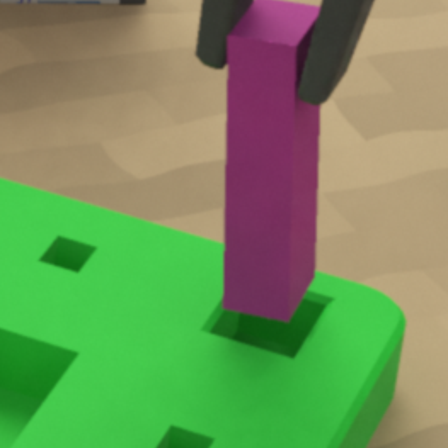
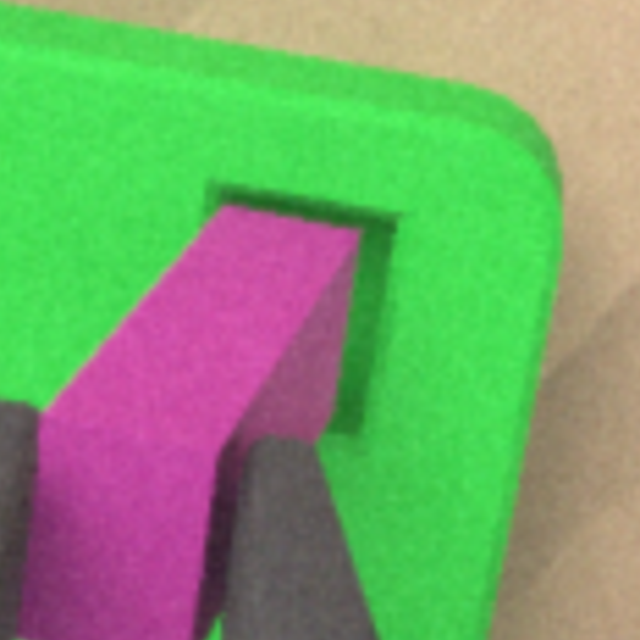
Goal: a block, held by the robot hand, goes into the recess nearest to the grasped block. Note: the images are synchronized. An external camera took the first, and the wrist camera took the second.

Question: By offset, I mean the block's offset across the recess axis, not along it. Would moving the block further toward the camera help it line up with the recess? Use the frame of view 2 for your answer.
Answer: No
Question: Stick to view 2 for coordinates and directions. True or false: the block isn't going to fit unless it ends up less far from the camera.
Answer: False
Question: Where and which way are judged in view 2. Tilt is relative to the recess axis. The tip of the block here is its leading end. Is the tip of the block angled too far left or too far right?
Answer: Too far right
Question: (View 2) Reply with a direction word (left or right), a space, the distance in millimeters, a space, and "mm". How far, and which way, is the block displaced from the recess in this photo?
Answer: left 1.2 mm
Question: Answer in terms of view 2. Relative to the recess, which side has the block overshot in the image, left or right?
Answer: Left
